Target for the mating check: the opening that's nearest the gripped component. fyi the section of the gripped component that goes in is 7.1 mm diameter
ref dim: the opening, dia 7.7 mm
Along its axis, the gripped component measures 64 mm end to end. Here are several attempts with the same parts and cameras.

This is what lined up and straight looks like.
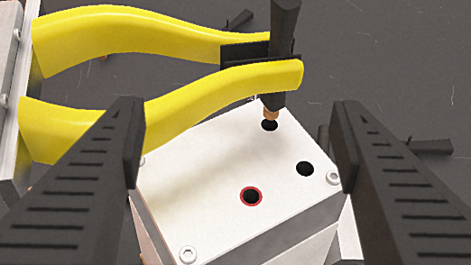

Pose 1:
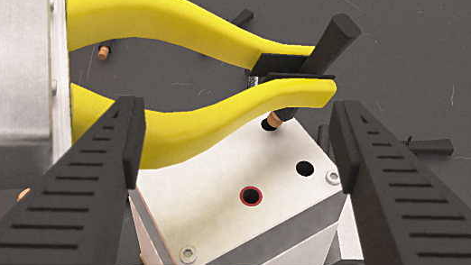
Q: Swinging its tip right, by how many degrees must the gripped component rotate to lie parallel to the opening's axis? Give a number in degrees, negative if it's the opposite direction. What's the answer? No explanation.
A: 19
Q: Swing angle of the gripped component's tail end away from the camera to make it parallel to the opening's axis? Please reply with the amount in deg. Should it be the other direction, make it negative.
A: 0
